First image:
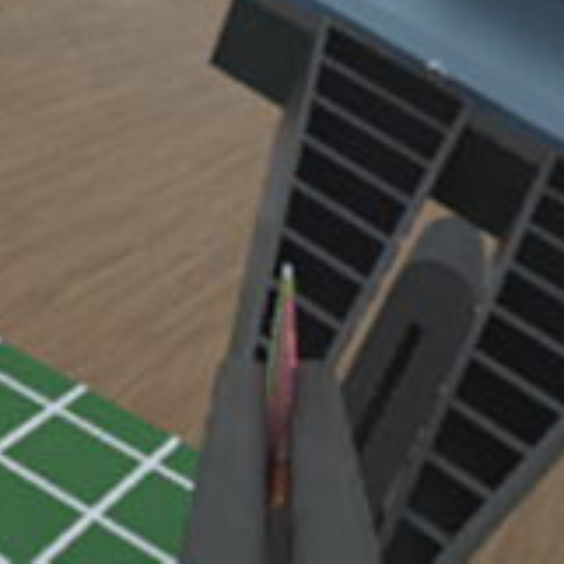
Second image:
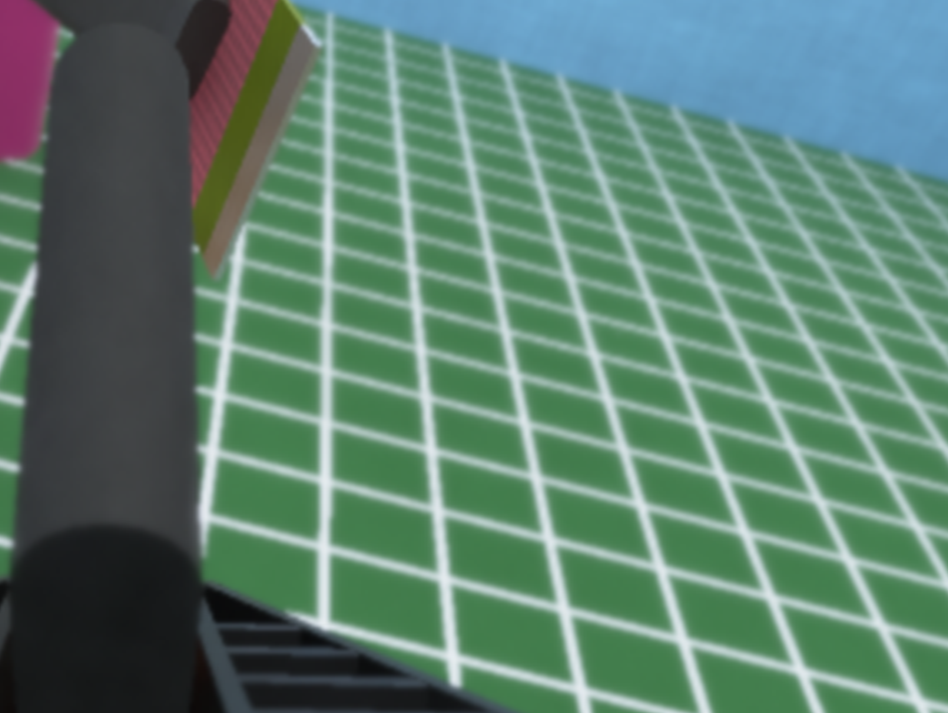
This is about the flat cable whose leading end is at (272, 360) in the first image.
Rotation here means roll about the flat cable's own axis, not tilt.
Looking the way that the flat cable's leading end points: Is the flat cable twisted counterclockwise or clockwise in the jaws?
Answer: Clockwise
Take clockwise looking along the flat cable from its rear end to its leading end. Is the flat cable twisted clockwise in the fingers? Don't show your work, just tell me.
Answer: Yes
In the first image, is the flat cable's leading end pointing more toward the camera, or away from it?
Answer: Away
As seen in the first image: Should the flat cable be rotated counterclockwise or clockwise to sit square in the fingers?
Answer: Counterclockwise
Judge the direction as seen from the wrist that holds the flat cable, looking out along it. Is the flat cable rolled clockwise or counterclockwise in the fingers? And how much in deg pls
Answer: Clockwise, 8.5°
